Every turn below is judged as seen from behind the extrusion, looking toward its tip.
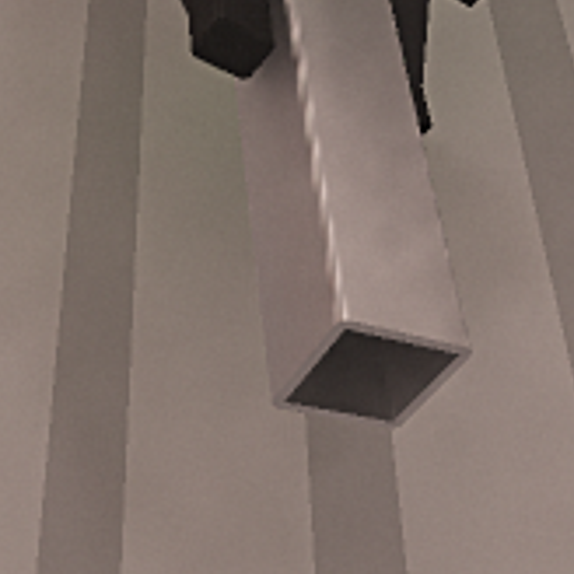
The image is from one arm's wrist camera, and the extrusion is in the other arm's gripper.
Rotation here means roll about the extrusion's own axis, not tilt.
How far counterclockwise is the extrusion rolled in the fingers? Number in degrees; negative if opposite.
-9
